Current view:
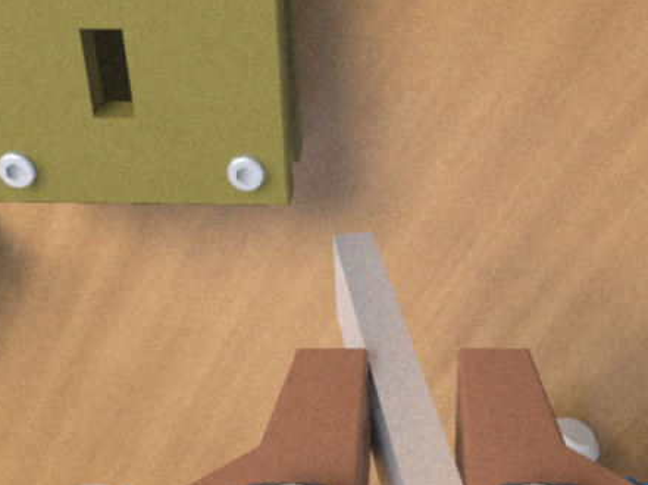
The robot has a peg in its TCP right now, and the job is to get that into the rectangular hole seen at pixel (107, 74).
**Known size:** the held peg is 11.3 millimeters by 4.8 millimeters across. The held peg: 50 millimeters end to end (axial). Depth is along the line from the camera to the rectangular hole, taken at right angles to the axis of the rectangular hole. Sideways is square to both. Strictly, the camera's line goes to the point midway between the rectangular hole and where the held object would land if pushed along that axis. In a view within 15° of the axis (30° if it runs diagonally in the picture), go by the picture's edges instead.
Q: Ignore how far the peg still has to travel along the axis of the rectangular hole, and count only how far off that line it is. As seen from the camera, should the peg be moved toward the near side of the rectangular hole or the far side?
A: near
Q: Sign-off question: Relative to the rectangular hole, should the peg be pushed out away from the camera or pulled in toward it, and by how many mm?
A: In toward the camera, 6 mm
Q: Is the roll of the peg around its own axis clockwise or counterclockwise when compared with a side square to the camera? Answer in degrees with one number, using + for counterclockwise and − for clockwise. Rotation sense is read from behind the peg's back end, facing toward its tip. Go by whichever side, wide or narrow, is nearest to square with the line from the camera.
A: -13
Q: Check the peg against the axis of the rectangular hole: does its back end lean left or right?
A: Right
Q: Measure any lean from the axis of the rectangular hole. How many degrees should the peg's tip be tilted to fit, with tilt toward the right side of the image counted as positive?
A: 9°
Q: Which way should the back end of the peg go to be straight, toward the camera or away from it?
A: Away from the camera, by 7°.
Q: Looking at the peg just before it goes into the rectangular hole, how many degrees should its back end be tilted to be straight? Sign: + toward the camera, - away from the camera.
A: -7°
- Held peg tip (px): (354, 274)
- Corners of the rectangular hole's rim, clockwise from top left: (78, 28), (122, 28), (135, 118), (93, 117)
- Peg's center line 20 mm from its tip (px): (381, 363)
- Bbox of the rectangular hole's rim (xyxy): [78, 28, 135, 118]
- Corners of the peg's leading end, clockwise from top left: (333, 235), (372, 231), (374, 312), (337, 315)
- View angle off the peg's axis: 30°
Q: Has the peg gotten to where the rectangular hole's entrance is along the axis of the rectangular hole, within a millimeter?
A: No
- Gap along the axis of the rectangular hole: 19 mm
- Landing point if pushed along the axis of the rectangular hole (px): (360, 202)
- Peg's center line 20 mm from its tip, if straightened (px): (345, 374)
